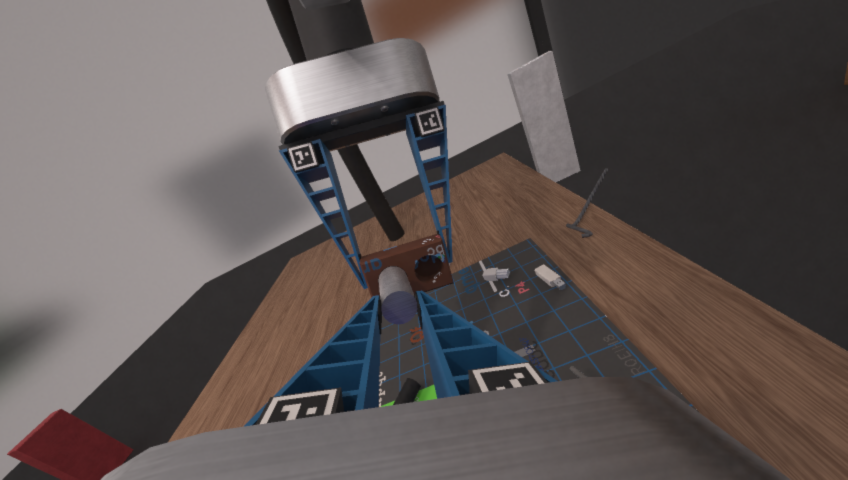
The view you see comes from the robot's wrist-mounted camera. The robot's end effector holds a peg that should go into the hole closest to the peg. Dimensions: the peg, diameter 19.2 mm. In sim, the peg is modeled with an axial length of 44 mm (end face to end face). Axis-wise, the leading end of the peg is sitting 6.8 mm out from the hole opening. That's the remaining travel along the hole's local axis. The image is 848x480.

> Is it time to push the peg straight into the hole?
No. Tilt the peg's back end 2.7 degrees to the left, pivoting on its leading end. Shift the peg 3 mm further from the camera. Then push it straight in.
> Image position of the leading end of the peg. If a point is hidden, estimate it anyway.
[393, 280]
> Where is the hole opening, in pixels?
[393, 280]
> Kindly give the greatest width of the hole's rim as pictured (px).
30 px
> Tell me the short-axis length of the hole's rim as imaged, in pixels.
28 px
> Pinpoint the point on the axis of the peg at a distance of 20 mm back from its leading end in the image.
[395, 291]
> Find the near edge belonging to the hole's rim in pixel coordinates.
[391, 266]
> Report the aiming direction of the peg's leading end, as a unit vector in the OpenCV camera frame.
[-0.17, -0.24, 0.96]
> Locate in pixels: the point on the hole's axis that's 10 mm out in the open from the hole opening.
[393, 285]
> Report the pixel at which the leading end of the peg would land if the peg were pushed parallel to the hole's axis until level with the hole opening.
[392, 276]
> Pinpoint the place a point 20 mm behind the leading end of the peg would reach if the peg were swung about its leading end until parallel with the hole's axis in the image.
[394, 290]
